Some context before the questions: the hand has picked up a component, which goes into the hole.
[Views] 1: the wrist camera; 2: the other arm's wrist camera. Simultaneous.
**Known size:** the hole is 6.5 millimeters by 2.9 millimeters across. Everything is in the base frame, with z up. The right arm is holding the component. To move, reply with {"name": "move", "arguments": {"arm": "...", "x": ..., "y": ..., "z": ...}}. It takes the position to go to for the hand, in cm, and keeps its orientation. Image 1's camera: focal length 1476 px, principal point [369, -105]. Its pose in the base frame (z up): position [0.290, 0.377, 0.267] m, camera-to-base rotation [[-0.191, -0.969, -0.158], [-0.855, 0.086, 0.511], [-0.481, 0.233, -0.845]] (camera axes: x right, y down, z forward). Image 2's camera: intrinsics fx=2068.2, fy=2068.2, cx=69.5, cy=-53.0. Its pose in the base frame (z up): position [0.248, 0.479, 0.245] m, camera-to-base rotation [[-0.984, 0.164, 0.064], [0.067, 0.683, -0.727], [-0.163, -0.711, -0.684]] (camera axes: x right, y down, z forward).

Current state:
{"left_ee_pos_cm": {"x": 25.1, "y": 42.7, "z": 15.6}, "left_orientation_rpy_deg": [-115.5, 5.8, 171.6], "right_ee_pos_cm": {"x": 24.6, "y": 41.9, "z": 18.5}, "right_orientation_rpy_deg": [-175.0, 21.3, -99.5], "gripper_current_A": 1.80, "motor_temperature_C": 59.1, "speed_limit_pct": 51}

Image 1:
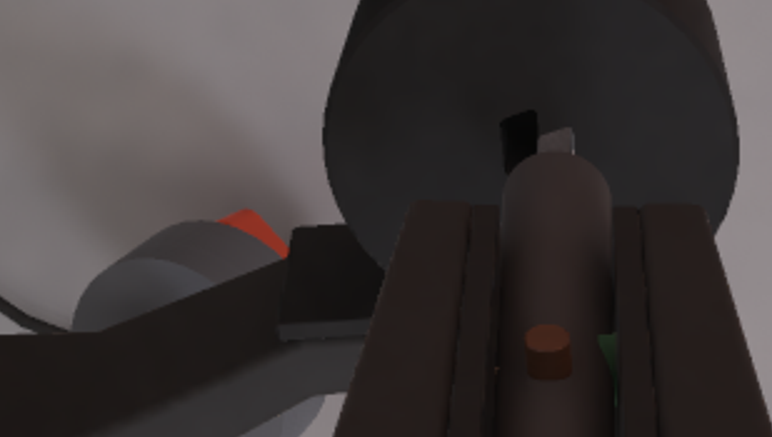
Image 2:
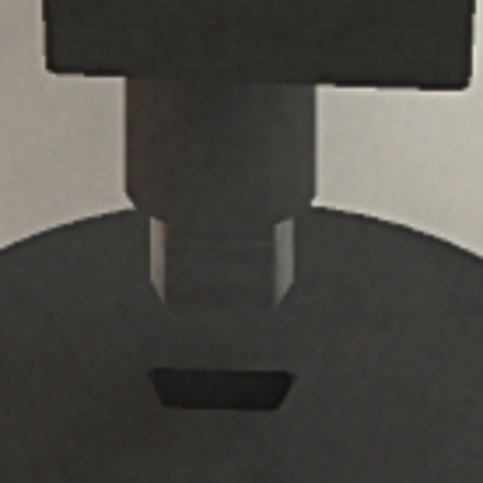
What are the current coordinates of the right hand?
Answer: {"x": 24.6, "y": 41.9, "z": 18.5}
